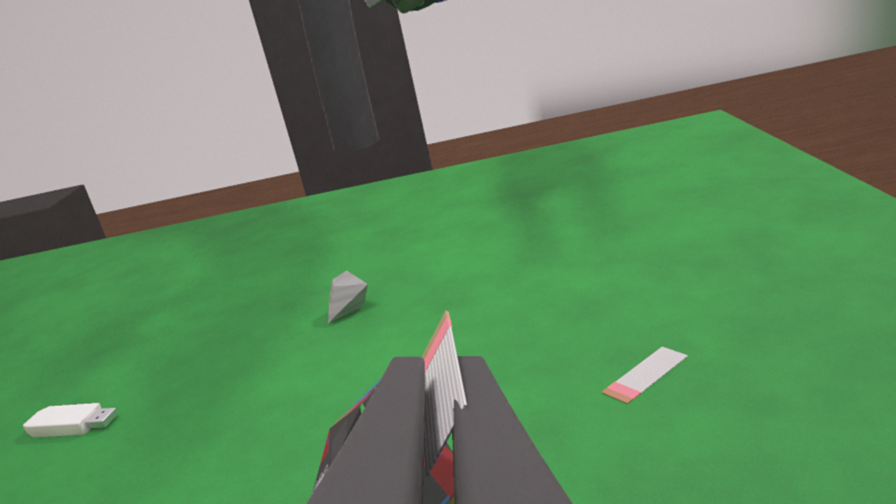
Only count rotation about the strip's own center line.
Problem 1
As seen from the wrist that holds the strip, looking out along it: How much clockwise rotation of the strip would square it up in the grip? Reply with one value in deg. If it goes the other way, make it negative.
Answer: -26.7
